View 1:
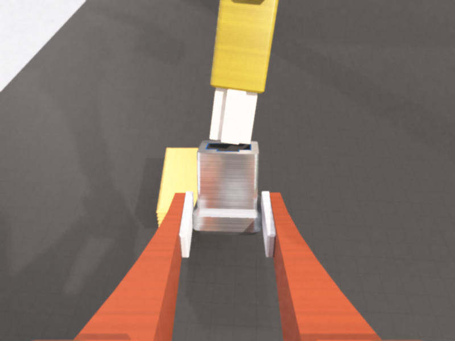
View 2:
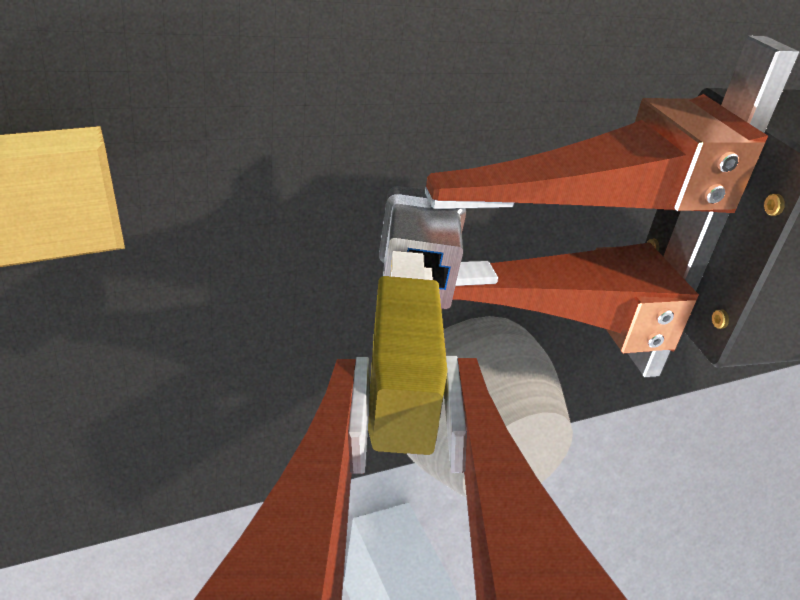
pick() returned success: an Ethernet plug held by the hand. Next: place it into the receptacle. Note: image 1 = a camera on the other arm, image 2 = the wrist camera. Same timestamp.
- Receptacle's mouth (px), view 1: (228, 146)
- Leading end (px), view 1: (229, 139)
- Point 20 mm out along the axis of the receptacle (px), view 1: (229, 75)
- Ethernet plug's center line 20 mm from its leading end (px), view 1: (239, 70)
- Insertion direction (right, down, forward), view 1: [-0.01, 0.96, 0.28]
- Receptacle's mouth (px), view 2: (421, 274)
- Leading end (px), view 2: (405, 275)
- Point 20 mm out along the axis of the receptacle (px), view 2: (420, 329)
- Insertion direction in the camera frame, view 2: [0.03, -0.58, 0.81]
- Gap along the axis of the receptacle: 1 mm
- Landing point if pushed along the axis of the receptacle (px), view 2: (405, 272)
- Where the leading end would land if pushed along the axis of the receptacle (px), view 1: (229, 144)
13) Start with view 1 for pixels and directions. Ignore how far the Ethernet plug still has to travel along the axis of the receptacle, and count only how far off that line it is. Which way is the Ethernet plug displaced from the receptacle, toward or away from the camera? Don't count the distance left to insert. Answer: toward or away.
away
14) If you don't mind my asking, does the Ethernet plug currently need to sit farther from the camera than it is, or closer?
closer
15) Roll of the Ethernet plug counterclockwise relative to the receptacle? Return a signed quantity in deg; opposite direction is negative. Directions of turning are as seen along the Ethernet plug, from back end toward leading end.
2.7
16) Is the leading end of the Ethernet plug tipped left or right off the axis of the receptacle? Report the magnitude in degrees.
6.8 degrees left
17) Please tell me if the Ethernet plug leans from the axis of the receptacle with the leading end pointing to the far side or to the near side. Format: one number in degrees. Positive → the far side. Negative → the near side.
1.0
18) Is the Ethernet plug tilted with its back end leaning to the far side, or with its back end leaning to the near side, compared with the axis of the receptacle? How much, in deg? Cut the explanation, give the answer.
1.0 degrees to the near side
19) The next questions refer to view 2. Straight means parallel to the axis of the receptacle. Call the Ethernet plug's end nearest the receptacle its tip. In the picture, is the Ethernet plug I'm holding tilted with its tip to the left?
Yes
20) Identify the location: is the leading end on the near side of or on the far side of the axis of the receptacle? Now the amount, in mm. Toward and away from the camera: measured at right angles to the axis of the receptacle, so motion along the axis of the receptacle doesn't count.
1 mm to the near side
